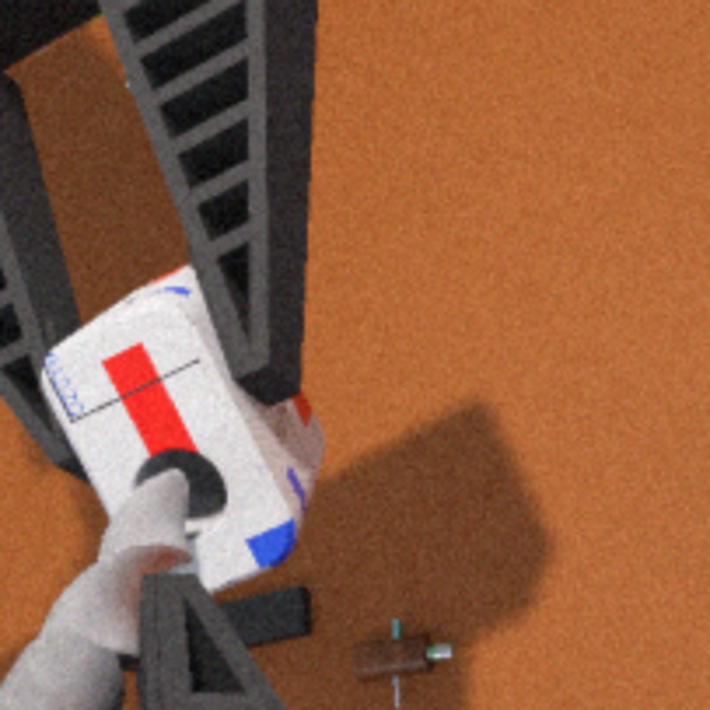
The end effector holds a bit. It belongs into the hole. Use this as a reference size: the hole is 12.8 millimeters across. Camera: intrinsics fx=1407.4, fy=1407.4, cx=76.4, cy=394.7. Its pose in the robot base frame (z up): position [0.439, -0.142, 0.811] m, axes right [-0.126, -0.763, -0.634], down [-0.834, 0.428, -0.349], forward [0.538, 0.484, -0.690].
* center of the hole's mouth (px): [179, 495]
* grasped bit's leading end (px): [169, 507]
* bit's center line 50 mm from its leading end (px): [73, 677]
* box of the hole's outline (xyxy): [133, 449, 226, 540]
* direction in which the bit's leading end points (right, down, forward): [0.26, -0.27, 0.93]
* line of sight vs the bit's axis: 23.2°
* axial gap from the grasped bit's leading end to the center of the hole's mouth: 0.003 m
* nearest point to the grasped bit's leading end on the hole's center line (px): [176, 501]
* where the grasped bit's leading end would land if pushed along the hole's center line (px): [173, 501]
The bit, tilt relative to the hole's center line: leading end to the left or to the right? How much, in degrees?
right, 0.1°
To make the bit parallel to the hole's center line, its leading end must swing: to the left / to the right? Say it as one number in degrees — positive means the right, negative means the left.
-0.1
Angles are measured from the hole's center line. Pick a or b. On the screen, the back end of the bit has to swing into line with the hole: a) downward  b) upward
b
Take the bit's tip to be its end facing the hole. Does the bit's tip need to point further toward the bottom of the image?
Yes
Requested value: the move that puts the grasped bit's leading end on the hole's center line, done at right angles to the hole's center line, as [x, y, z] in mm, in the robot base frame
[0.4, -1.2, 0.1]
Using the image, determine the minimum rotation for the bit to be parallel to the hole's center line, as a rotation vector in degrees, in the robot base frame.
[1, 2, 1]
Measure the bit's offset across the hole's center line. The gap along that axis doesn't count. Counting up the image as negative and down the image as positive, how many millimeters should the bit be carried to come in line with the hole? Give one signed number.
-1 mm
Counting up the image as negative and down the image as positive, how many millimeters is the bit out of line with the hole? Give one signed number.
+1 mm
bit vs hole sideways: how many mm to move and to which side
1 mm, right
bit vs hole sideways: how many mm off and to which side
1 mm, left
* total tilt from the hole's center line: 2.9°
